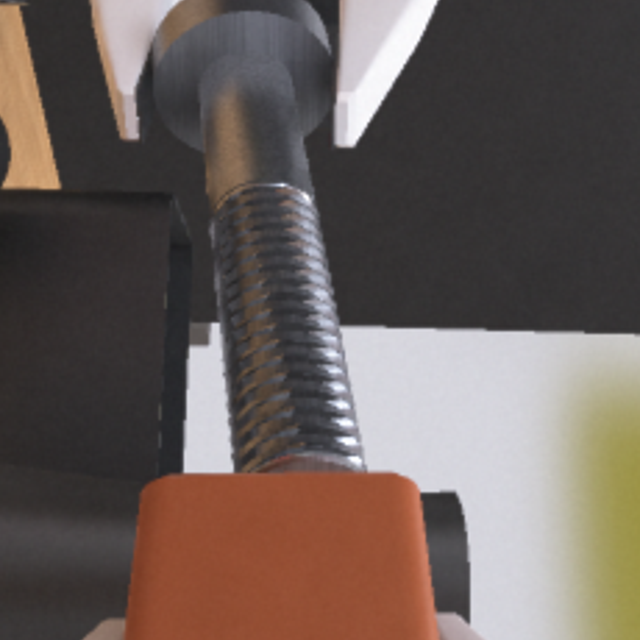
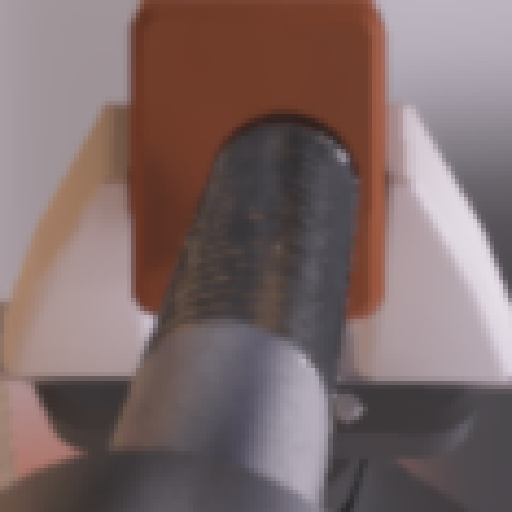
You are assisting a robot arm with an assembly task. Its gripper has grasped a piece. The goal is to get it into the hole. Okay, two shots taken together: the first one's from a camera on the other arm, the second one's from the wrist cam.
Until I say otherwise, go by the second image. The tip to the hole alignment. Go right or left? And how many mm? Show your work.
Tip at (283, 192), hole at (284, 185)
Gap along the axis ≈ 11.0 mm
Pushed straight in, it lands at (281, 170)
Its miss has a component of 1.8 px left
Scale that way ≈ 7.42 px/mm
Offset = 1.8 / 7.42 = 0.2 mm
Answer: Right, 0.2 mm
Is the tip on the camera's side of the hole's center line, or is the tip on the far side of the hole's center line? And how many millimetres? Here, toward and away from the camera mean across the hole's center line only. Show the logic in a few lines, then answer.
The second image: tip at (283, 192), hole at (284, 185)
The first image: tip at (303, 496), hole at (308, 553)
Let g be the gap along the axis, d the offset away from the second image's camera, and s the offset to the right in the second image
s ≈ -0.2 mm
In the second image it looks 0.9 mm out along the axis: 0.26 g + 0.96 d = 0.9
In the first image it looks 7.9 mm out along the axis: 0.82 g + 0.57 d - 0.05 s = 7.9
Solving: g = 11.1 mm, d = -2.1 mm
Answer: Camera's side, 2.1 mm
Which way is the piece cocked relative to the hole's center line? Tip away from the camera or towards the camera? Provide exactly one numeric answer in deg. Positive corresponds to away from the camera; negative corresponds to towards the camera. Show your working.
Tip at (283, 192)
50 mm back along its center line: (237, 380)
If it were straight, that would be at (290, 330)
The difference has a component of 49.8 px away from the camera
At about 9.8 px/mm, that's 49.8 / 9.8 = 5.1 mm
Its tail end leans asin(5.1 / 50) = 6° that way, so its tip points towards the camera
Answer: -6
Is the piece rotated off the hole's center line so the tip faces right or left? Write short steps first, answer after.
Tip at (283, 192)
50 mm back along its center line: (237, 380)
If it were straight, that would be at (290, 330)
The difference has a component of 55.9 px left
At about 10.05 px/mm, that's 55.9 / 10.05 = 5.6 mm
Its tail end leans asin(5.6 / 50) = 6° that way, so its tip points right
Answer: Right
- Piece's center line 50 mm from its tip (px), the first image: (268, 248)
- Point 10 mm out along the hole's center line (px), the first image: (306, 493)
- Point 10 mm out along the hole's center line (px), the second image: (285, 206)
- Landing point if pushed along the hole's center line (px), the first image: (305, 563)
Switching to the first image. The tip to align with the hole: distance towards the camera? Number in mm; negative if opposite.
2.1
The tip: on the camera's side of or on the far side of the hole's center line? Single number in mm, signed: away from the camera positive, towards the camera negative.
2.1
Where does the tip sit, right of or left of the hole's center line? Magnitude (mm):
Left, 0.4 mm
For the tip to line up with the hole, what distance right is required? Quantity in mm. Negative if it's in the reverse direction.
0.4
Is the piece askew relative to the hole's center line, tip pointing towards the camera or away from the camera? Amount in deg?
Away, 6°
